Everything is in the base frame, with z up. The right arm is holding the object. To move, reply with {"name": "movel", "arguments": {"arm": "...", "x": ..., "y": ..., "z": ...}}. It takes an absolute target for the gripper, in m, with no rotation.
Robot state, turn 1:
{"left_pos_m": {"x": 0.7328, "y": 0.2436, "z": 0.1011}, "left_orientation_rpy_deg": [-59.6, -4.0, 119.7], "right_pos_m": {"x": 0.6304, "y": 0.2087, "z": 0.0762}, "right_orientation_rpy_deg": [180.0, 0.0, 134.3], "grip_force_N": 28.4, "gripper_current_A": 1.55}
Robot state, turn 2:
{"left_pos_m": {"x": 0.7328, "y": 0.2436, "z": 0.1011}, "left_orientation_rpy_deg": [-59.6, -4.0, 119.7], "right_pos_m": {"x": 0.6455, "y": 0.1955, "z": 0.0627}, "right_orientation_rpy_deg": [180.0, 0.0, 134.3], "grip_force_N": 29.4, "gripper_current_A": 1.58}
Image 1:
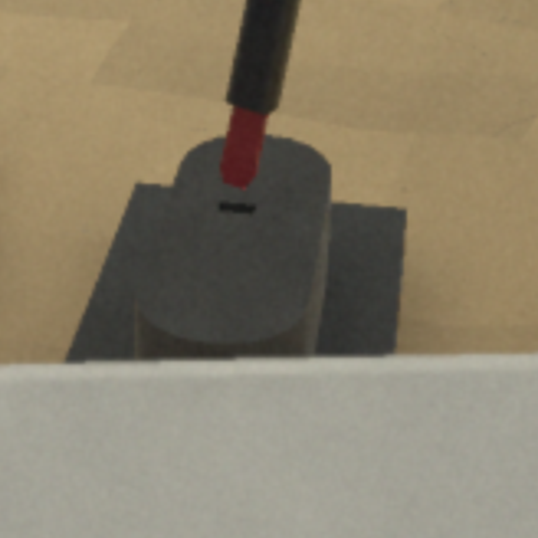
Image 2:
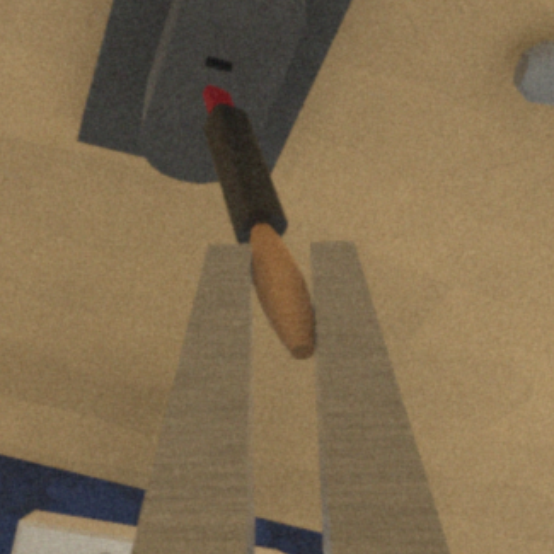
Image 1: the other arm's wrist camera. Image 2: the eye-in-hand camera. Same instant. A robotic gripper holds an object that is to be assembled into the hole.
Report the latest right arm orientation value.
[180.0, 0.0, 134.3]

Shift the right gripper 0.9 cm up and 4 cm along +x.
{"name": "movel", "arguments": {"arm": "right", "x": 0.6855, "y": 0.1955, "z": 0.0717}}

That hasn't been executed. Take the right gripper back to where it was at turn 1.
{"name": "movel", "arguments": {"arm": "right", "x": 0.6304, "y": 0.2087, "z": 0.0762}}

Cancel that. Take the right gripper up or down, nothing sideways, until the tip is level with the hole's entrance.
{"name": "movel", "arguments": {"arm": "right", "x": 0.6455, "y": 0.1955, "z": 0.0570}}
